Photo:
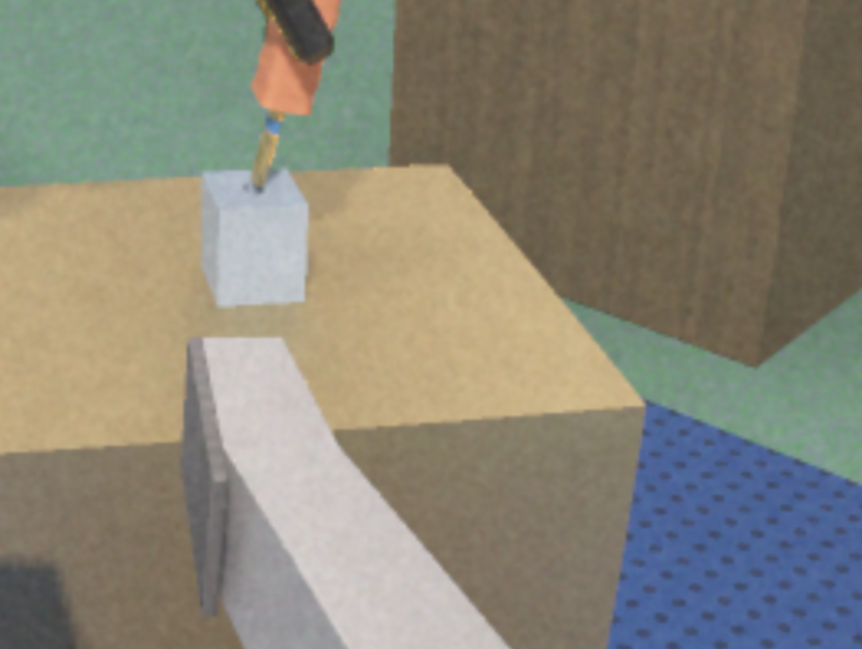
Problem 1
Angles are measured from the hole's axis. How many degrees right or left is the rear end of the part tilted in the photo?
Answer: 14° right.
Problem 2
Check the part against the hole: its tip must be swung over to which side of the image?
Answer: Right
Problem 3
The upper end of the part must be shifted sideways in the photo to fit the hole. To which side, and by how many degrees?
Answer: Left, 14°
